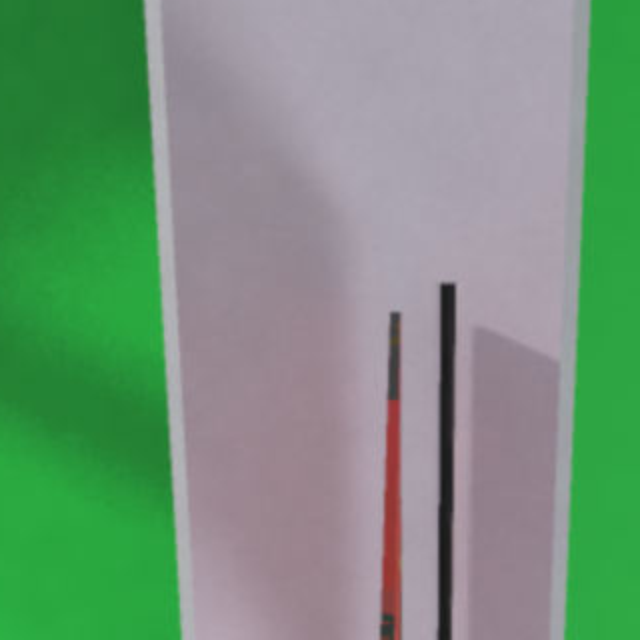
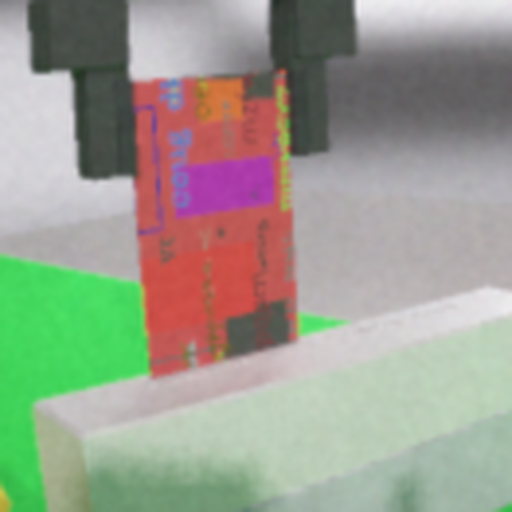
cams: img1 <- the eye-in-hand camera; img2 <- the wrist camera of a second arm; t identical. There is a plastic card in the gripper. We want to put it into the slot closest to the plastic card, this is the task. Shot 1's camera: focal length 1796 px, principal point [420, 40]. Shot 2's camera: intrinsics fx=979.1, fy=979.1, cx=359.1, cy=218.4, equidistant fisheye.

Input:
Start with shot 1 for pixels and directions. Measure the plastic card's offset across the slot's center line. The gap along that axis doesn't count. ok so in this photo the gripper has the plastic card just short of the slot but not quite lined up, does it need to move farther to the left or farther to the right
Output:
farther to the right
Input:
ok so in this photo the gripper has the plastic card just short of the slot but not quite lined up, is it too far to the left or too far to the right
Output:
too far to the left
